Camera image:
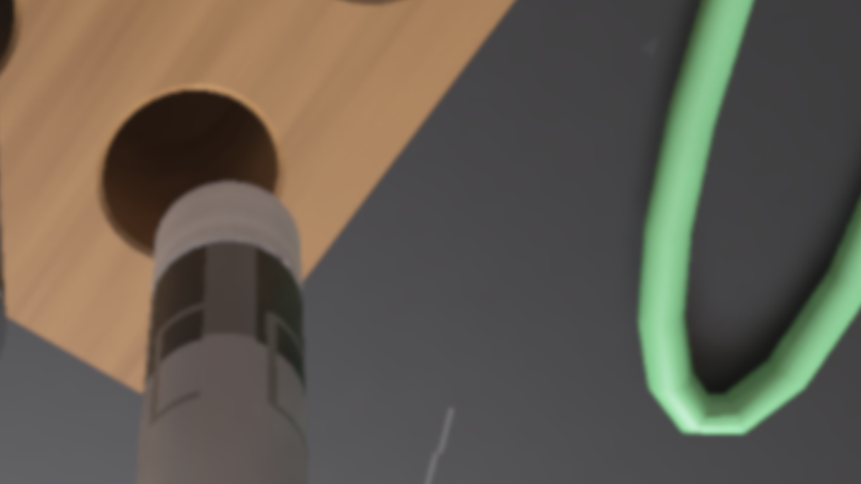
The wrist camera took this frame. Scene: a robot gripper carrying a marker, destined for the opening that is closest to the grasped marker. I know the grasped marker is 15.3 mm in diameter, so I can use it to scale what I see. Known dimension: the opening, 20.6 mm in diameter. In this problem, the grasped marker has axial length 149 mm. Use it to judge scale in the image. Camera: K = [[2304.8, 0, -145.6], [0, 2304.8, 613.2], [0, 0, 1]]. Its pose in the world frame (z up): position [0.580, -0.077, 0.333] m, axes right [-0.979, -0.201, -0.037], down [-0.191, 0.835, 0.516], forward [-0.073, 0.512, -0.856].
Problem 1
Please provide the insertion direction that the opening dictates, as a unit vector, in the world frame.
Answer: [0.00, 0.00, -1.00]
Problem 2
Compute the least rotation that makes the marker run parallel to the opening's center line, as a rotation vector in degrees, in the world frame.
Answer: [5, -5, 0]
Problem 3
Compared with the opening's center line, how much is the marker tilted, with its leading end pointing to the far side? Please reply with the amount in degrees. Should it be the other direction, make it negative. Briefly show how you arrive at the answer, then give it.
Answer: If it were straight, the marker would be seen about 23° from end-on
It's seen about 26° from end-on
Its tail end leans 26 - 23 = 3° to the far side, so its leading end points to the near side
Answer: -3
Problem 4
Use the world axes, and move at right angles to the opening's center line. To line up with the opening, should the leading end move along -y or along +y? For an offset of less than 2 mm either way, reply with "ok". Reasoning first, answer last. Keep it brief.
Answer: Move right ≈ -2.1 mm, along [-0.87, -0.49, 0.00]
Move to the far side ≈ 1.8 mm, along [-0.49, 0.87, 0.00]
y: -2.1 × -0.49 + 1.8 × 0.87 = 2.6 mm
Answer: +y
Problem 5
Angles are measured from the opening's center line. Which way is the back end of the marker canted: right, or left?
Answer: It's canted left.
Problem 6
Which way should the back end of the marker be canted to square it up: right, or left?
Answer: It should be canted right.
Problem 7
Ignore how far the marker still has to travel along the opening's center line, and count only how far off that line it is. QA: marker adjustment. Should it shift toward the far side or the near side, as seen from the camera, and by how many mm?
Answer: Far side, 1.8 mm
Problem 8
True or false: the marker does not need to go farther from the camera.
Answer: False
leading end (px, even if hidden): [227, 244]
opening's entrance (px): [190, 176]
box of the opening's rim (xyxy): [102, 91, 279, 258]
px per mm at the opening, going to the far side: 8.1
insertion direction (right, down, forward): [0.04, -0.52, 0.86]
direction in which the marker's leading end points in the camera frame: [0.14, -0.57, 0.81]
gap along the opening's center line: 26.9 mm
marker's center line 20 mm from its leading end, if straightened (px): [248, 321]
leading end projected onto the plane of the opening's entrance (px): [204, 157]
